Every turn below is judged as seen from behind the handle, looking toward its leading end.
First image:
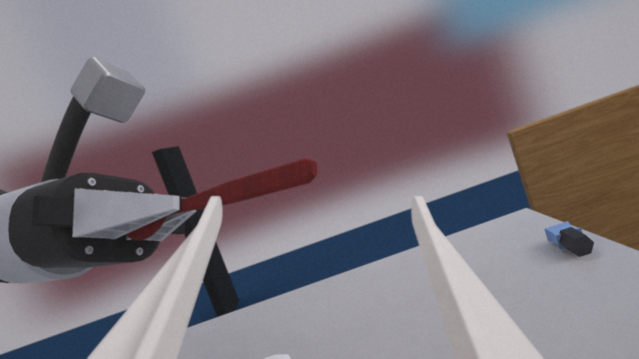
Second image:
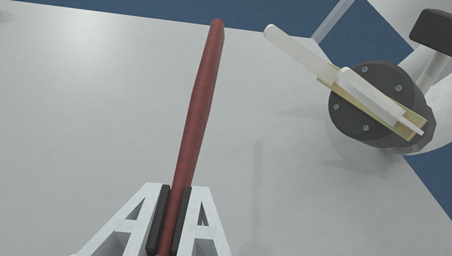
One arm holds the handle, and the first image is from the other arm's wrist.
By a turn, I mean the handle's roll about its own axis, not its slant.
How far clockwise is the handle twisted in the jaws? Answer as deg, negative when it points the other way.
-5.2
